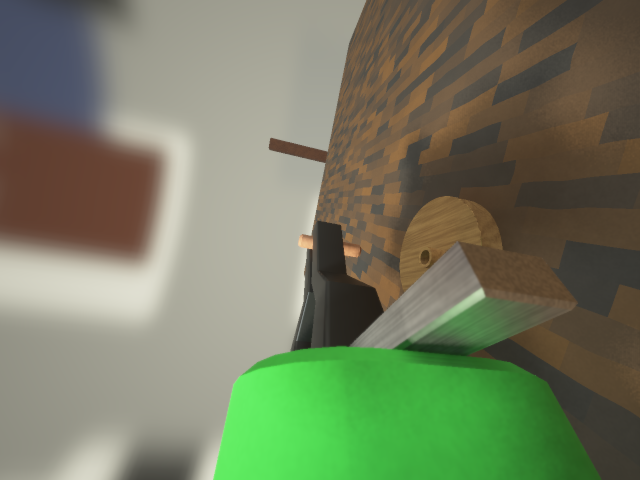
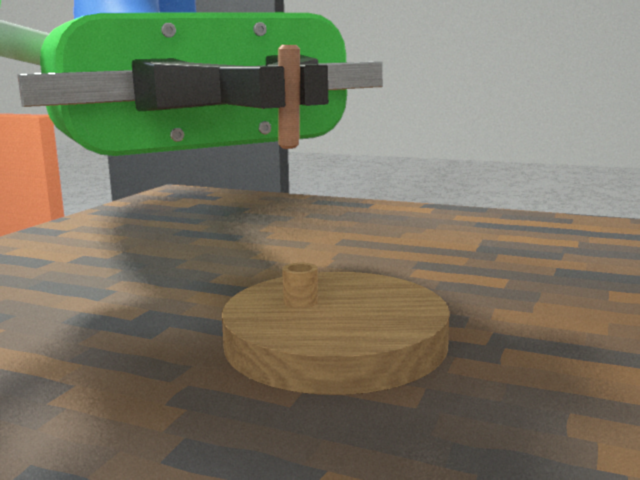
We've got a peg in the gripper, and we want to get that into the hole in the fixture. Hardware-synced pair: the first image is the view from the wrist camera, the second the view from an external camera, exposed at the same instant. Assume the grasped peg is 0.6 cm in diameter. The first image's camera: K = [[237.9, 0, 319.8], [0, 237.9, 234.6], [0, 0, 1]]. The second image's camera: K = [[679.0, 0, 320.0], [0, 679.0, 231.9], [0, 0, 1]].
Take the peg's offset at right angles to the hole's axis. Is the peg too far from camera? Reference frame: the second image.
Yes
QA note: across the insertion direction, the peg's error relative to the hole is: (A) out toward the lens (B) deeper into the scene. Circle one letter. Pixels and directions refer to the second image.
B
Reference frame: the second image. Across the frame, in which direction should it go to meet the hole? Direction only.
right
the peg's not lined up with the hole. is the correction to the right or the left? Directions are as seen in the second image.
to the right
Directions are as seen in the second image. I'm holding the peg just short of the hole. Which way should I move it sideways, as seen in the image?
Right.
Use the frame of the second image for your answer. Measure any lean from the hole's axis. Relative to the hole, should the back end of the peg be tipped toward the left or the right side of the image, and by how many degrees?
Toward the left side, 2 degrees
